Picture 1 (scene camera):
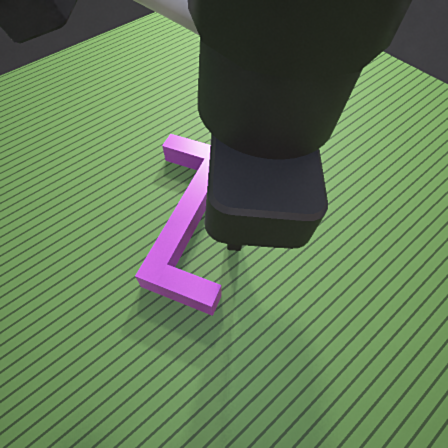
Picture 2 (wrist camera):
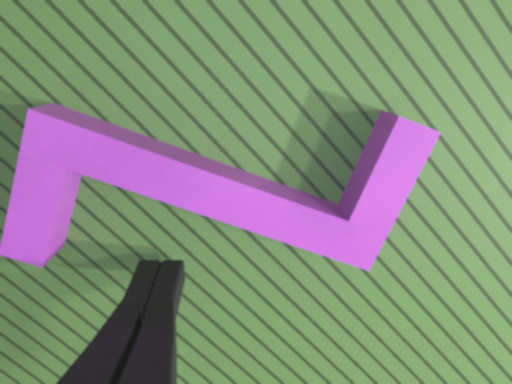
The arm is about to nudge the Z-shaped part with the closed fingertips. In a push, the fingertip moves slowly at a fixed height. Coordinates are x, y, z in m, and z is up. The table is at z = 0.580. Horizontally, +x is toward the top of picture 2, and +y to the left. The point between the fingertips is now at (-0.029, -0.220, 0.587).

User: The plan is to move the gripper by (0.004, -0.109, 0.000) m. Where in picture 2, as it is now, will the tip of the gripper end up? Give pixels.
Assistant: (413, 259)

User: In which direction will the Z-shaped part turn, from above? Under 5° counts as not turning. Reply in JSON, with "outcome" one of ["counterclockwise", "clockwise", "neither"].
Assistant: {"outcome": "neither"}

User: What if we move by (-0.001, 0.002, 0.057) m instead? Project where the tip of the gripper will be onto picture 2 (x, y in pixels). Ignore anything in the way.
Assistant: (117, 367)

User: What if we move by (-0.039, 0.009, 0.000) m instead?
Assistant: (148, 345)

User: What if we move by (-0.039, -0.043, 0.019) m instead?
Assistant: (263, 375)

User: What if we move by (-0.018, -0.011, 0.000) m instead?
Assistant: (190, 306)
